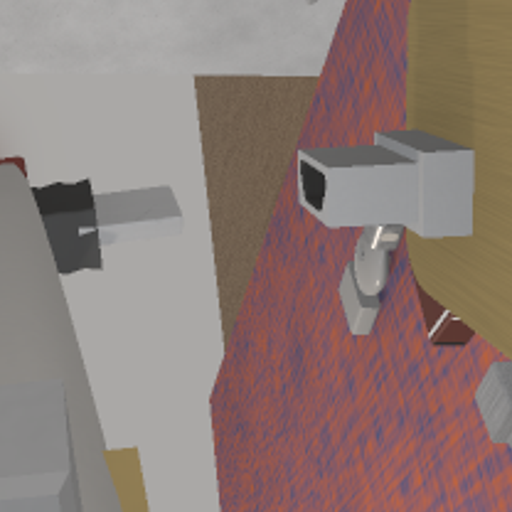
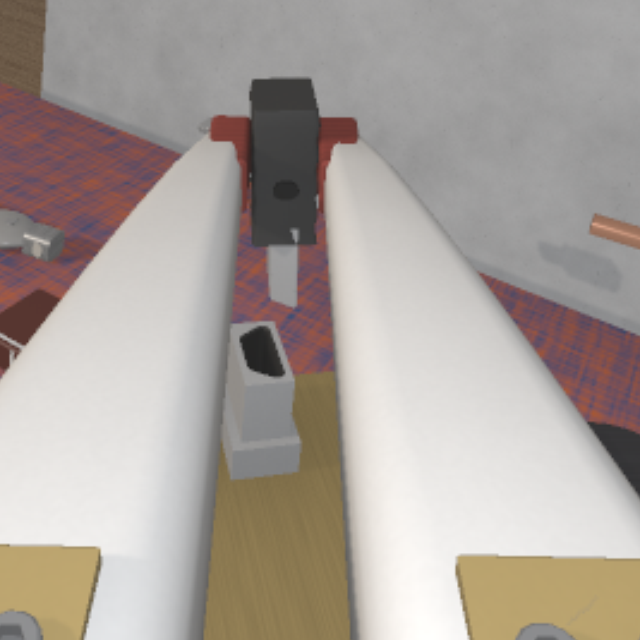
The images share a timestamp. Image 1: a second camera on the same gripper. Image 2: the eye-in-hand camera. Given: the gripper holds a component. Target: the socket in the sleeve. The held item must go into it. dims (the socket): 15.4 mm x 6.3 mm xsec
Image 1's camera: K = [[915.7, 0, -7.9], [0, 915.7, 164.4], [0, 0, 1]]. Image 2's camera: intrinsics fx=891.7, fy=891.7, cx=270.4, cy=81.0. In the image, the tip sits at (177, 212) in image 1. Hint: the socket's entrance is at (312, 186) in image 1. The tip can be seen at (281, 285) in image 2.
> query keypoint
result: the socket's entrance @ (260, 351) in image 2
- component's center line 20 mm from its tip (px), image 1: (55, 227)
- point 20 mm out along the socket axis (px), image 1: (195, 192)
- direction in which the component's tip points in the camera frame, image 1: [0.99, -0.13, -0.08]
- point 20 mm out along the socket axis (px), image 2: (267, 269)
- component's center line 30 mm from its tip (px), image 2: (283, 138)
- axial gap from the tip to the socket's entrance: 24.8 mm
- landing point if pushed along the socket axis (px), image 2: (271, 392)
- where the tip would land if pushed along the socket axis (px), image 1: (333, 203)
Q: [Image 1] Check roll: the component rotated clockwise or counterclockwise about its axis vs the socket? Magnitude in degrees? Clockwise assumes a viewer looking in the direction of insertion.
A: clockwise, 9°
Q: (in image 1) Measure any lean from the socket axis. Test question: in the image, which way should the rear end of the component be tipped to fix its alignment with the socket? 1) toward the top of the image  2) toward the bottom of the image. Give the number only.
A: 1
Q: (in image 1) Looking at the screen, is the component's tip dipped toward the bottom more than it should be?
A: No
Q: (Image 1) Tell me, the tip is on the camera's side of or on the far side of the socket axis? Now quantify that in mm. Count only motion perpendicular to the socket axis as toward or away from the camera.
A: camera's side, 11.7 mm
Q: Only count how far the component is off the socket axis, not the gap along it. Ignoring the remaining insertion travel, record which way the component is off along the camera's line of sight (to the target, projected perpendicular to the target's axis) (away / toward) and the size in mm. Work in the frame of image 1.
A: Toward, 11.7 mm
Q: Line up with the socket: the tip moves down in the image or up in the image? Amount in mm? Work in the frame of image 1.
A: up, 3.1 mm
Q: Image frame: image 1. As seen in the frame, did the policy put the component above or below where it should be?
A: Below
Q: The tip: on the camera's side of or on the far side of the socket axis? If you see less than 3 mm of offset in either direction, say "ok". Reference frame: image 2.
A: camera's side
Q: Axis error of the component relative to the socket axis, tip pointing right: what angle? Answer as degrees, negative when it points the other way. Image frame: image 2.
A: 4
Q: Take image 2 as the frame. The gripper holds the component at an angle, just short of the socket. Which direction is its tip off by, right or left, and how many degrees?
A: Right, 4 degrees
